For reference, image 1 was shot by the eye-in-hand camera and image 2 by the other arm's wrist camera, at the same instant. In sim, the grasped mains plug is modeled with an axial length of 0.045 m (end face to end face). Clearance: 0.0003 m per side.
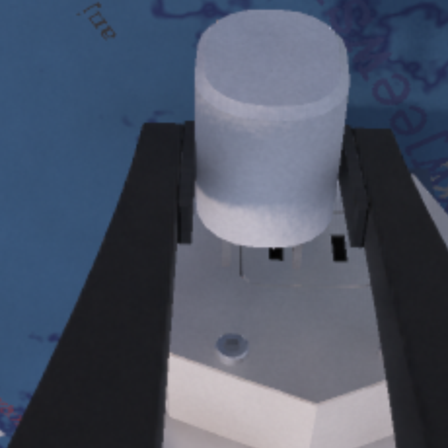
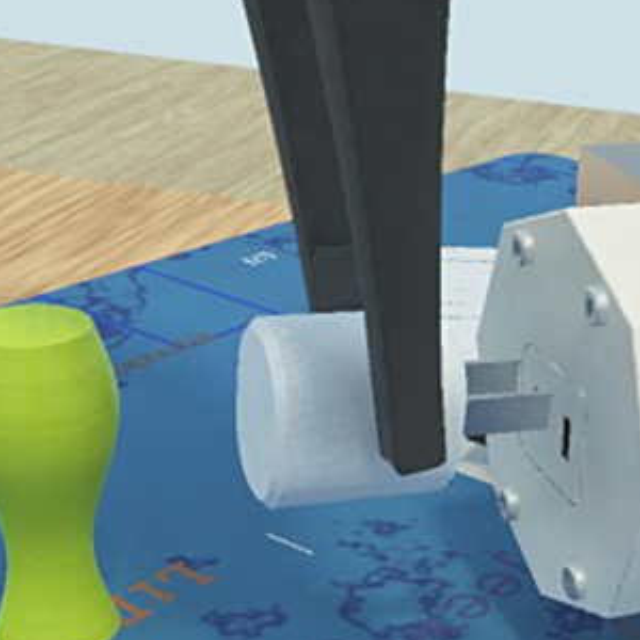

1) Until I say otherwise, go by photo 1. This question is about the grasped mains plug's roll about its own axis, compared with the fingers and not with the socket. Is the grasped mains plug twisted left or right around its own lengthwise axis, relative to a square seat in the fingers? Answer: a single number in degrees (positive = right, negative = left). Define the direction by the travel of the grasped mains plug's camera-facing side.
-2
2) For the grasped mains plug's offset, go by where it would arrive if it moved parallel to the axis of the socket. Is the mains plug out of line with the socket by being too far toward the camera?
Yes
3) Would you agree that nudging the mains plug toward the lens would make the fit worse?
Yes
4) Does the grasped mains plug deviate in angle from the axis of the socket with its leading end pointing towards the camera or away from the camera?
away
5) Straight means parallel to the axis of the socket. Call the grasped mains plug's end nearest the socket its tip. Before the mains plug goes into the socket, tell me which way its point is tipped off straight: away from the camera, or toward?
Away
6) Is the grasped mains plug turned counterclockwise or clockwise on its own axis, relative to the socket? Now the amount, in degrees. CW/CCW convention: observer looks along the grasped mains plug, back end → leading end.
2° clockwise
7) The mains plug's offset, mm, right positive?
-8.7 mm
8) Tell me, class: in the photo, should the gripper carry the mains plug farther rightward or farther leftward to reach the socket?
It should carry it farther rightward.
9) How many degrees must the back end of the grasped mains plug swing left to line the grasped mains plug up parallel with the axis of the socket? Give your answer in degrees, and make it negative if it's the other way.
0
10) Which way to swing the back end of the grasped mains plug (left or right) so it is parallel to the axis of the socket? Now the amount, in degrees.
0°
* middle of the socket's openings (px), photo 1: (307, 247)
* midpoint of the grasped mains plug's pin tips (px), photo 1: (261, 256)
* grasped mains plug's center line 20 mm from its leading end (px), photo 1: (266, 176)
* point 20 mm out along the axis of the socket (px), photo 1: (316, 170)
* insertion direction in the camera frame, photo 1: [-0.01, 0.77, 0.64]
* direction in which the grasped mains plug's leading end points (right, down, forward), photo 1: [0.01, 0.74, 0.68]
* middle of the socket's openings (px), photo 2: (550, 423)
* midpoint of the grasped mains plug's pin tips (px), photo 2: (533, 392)
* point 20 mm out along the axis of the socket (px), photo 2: (441, 437)
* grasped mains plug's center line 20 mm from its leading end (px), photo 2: (416, 401)
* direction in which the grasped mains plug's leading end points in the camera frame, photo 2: [0.87, -0.08, 0.48]
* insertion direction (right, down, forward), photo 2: [0.89, -0.12, 0.45]
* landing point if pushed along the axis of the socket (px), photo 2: (579, 386)
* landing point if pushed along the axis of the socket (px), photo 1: (258, 287)
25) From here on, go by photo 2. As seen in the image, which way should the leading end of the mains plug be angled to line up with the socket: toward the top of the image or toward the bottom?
top
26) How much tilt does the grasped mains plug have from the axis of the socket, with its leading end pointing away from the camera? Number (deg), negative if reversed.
+2
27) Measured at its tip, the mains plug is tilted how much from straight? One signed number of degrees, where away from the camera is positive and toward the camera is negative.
+2°
